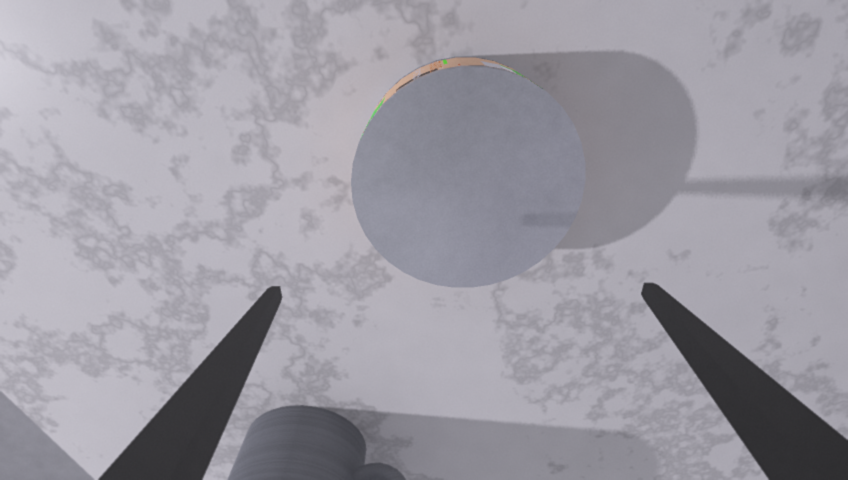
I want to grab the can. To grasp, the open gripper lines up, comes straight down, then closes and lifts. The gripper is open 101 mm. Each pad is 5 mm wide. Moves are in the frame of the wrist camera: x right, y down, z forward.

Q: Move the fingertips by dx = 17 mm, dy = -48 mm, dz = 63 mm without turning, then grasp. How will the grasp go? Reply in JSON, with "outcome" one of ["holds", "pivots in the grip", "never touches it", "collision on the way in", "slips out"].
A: {"outcome": "collision on the way in"}

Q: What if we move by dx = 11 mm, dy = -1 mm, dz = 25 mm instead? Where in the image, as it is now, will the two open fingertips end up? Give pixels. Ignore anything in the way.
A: (339, 278) and (639, 275)

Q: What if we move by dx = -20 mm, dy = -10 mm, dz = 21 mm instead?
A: (241, 252) and (549, 249)

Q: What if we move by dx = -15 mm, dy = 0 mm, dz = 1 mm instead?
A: (228, 291) and (585, 287)

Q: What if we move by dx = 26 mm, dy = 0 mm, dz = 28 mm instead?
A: (382, 282) and (676, 279)

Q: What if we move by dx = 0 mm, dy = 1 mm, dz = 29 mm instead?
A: (308, 284) and (599, 281)

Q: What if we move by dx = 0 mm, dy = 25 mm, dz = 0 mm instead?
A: (281, 381) and (642, 378)

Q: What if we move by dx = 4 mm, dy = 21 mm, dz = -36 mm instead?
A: (243, 420) and (754, 415)

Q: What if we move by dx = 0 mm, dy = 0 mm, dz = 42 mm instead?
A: (318, 278) and (585, 275)
